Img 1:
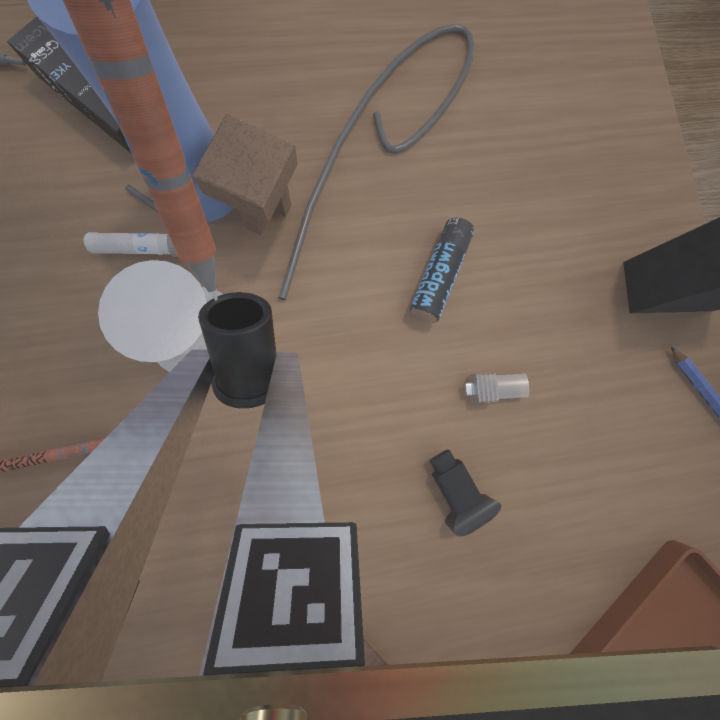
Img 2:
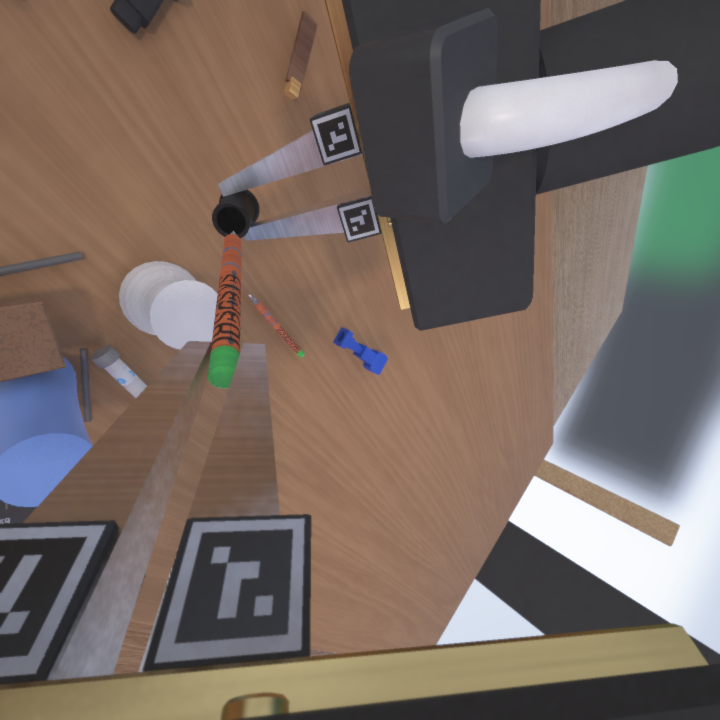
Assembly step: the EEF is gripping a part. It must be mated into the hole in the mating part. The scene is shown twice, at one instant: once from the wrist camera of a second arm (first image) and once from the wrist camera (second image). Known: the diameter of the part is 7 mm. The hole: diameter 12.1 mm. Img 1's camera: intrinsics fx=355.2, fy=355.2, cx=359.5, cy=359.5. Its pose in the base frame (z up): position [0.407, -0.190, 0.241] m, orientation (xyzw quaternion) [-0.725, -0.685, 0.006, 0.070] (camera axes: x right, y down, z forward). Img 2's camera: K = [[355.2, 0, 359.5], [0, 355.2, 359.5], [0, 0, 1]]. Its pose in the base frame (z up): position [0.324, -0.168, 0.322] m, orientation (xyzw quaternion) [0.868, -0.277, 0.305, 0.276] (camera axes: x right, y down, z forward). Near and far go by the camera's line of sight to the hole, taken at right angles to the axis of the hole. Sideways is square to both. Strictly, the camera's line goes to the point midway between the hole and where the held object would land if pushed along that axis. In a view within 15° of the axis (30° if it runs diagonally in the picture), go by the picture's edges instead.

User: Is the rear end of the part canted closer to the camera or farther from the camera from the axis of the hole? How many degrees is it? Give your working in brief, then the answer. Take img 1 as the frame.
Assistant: If it were straight, the part would be seen about 56° from end-on
It's seen about 50° from end-on
Its rear end leans 56 - 50 = 6° closer to the camera, so its leading end points farther from the camera
Final answer: 6° closer
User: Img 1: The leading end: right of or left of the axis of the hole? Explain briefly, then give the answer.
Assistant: Leading end at (216, 299), hole at (235, 311)
Gap along the axis ≈ 3.0 mm
Pushed straight in, it lands at (218, 310)
Its miss has a component of 16.2 px left
Scale that way ≈ 4.65 px/mm
Offset = 16.2 / 4.65 = 3.5 mm
Final answer: left
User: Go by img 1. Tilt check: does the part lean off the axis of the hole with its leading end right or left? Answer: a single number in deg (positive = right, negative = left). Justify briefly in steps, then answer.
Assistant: Leading end at (216, 299)
30 mm back along its center line: (158, 153)
If it were straight, that would be at (179, 145)
The difference has a component of 22.1 px left
At about 6.95 px/mm, that's 22.1 / 6.95 = 3.2 mm
Its rear end leans asin(3.2 / 30) = 6° that way, so its leading end points right
Final answer: 6
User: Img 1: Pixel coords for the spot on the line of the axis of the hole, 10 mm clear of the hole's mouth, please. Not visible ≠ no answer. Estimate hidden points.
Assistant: (227, 272)
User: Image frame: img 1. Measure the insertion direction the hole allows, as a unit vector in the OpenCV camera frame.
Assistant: [-0.08, 0.71, 0.70]
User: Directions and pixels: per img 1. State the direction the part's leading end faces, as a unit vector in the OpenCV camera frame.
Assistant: [-0.02, 0.61, 0.79]
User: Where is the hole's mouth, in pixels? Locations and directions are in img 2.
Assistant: (230, 221)
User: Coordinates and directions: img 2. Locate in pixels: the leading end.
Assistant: (233, 232)
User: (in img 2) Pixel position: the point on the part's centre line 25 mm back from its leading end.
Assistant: (232, 254)
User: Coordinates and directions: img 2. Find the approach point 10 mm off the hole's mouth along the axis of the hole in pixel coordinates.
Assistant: (226, 229)
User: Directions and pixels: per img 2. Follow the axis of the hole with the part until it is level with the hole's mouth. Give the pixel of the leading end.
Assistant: (234, 229)
